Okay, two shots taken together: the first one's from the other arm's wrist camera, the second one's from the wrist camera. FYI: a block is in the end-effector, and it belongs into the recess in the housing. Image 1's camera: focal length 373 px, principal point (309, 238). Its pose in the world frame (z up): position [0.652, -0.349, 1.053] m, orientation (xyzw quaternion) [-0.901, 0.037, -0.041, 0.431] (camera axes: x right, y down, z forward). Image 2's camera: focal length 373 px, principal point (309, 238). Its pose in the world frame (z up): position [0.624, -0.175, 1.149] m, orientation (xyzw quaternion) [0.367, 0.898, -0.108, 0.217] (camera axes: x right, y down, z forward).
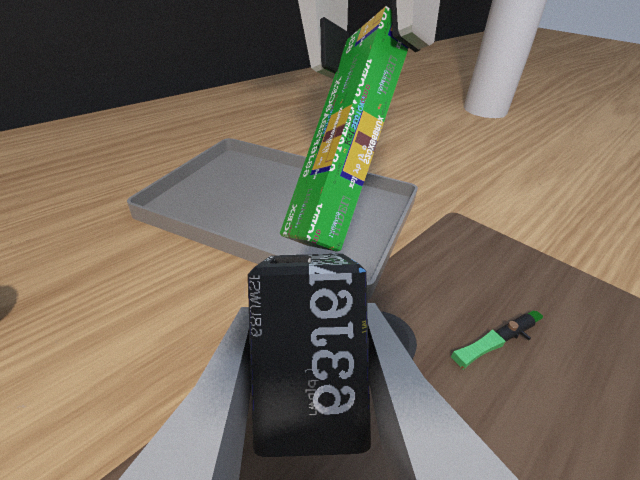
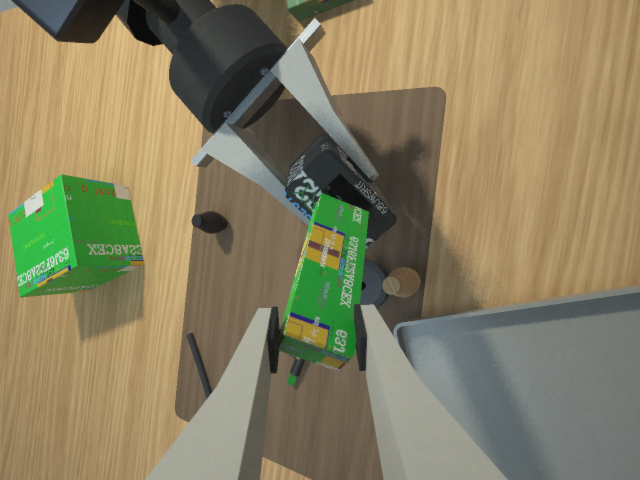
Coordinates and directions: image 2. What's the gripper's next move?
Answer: Swing the block's tail end 15° to the right and 15° toward the viewer, pivoting on its tip. Twist it 24° clockwise, as seen from its tail end. Move the block 5.2 mm to the right and 2.6 mm toward the viewer. Then push it straight in.
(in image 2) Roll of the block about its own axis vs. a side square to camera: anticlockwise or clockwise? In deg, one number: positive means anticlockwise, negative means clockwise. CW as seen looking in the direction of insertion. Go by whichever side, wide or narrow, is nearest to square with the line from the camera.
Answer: -14
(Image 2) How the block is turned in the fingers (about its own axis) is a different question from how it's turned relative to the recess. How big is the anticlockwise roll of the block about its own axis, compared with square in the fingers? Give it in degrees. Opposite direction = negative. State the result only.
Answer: -21
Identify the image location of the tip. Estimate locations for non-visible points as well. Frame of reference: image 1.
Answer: (307, 243)
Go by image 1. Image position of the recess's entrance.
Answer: (291, 259)
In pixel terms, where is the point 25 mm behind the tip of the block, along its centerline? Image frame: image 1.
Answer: (329, 179)
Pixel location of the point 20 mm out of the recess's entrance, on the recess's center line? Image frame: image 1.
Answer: (290, 204)
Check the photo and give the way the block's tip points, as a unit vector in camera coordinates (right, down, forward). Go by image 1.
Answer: [-0.32, 0.94, -0.08]
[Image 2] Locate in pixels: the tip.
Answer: (340, 210)
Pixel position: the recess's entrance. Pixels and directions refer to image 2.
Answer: (347, 200)
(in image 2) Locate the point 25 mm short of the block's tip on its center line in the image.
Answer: (334, 242)
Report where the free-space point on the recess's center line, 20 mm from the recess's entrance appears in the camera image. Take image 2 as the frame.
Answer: (351, 212)
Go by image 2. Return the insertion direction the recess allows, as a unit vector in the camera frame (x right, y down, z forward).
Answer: [0.00, -0.41, 0.91]
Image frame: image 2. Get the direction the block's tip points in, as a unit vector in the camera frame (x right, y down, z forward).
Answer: [0.18, -0.67, 0.72]
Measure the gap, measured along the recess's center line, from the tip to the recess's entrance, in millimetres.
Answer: 5.7
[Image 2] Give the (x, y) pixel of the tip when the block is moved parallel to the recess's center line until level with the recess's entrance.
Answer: (339, 207)
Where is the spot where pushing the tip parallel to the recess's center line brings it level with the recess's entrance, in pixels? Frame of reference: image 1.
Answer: (307, 259)
